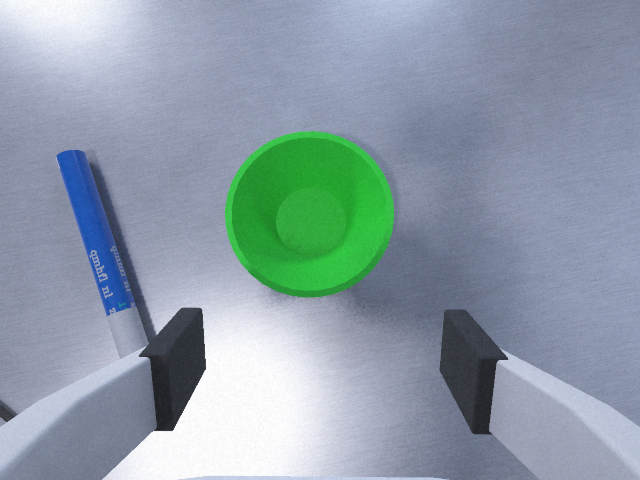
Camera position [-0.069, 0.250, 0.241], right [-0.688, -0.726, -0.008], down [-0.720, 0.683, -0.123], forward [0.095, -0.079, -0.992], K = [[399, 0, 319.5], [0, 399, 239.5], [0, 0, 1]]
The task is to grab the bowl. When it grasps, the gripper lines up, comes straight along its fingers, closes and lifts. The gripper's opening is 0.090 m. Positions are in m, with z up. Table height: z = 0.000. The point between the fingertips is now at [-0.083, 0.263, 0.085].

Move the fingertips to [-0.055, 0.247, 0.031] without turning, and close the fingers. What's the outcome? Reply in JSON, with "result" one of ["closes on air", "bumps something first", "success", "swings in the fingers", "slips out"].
{"result": "slips out"}

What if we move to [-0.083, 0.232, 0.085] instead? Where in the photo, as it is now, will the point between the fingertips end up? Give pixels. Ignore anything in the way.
[380, 284]

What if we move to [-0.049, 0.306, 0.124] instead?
[128, 375]

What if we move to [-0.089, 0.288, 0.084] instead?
[284, 397]

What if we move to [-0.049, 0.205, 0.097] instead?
[374, 165]
